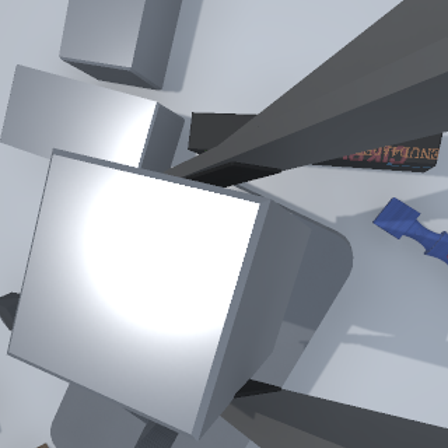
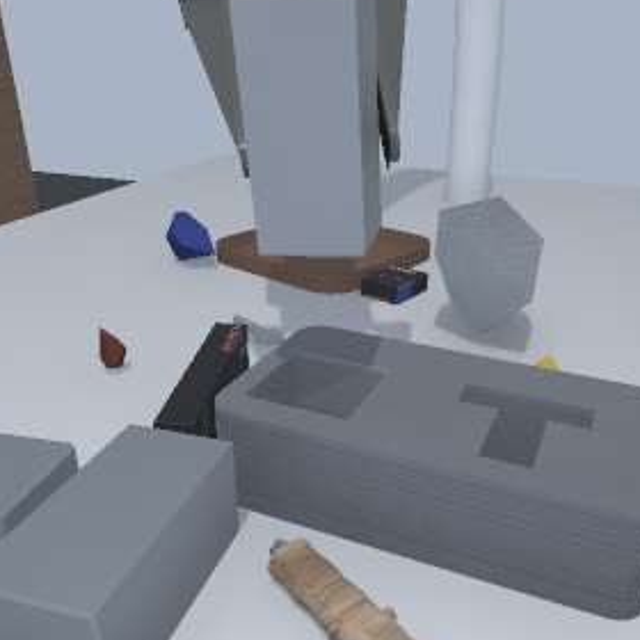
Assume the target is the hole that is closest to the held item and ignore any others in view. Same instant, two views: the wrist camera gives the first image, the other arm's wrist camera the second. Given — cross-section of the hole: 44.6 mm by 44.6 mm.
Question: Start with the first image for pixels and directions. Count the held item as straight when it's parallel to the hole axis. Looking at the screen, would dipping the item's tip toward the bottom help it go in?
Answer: No
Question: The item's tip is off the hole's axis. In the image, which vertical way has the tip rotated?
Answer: Down
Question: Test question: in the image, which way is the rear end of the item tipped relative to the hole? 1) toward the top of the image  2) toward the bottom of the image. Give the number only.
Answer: 1
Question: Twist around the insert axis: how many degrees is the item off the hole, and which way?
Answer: 12°, counterclockwise
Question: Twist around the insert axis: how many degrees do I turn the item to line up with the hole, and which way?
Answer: 12°, clockwise
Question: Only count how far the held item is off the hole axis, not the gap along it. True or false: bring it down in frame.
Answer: False
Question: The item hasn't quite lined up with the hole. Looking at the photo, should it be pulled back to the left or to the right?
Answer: It should be pulled back to the left.
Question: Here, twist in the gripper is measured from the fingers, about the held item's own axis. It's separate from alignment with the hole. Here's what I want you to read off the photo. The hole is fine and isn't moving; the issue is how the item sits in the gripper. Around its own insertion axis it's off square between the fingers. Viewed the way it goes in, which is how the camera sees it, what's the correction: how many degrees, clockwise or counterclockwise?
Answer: 17 degrees counterclockwise
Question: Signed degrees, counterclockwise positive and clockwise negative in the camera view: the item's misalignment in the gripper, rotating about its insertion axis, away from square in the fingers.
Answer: -17°
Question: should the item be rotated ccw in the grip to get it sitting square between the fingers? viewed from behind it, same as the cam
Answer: yes
